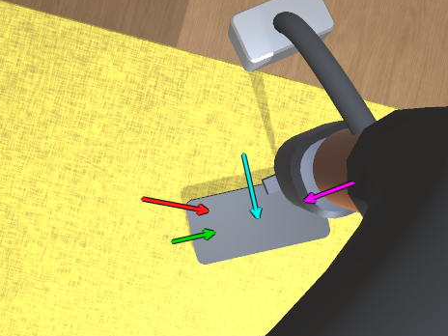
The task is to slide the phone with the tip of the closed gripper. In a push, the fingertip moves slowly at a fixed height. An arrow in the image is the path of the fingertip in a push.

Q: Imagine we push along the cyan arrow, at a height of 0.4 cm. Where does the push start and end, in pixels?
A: From [243, 155] to [257, 217]

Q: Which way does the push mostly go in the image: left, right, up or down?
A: down

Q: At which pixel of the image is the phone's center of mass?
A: [257, 218]

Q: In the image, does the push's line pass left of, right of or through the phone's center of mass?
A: Through it

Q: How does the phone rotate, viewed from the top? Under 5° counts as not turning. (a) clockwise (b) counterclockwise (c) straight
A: c
